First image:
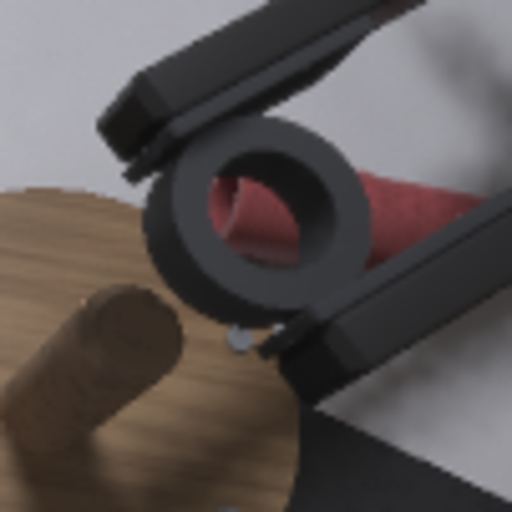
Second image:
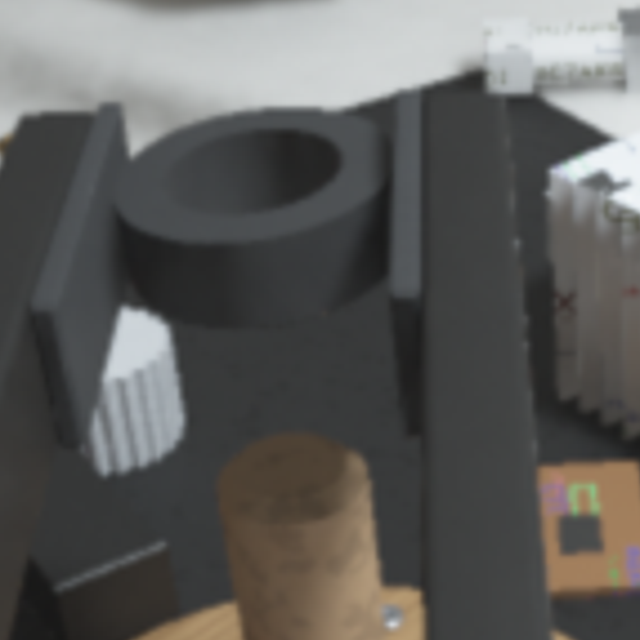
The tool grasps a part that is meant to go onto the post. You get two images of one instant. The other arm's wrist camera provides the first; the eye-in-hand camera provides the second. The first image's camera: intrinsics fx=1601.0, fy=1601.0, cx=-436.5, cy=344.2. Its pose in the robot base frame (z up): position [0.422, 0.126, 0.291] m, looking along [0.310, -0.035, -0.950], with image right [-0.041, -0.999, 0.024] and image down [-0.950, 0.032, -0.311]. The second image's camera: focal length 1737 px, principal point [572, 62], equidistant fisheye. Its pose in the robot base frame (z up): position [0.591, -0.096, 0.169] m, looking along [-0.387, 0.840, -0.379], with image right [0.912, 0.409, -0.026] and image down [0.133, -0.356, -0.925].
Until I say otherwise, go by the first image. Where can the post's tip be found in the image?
[135, 329]
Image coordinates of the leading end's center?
[238, 235]
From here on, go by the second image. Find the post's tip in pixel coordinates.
[289, 465]
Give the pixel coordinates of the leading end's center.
[267, 254]
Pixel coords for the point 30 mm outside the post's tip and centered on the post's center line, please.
[259, 223]
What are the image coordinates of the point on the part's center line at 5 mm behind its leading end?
[260, 210]
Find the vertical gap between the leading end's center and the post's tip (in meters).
0.029 m
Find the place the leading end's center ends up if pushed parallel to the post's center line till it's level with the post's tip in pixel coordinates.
[298, 493]
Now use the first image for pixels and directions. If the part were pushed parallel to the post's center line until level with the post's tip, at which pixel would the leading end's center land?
[158, 306]
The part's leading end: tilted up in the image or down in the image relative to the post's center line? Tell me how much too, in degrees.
Up, 1°
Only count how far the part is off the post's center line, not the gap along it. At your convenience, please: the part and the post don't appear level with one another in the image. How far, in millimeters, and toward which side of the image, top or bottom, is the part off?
Toward the top, 4 mm
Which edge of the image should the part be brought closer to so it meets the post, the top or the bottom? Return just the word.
bottom
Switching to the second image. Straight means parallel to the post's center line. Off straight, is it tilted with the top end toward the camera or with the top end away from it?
Top toward
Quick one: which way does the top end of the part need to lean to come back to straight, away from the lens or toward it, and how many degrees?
Away from the lens, 2°
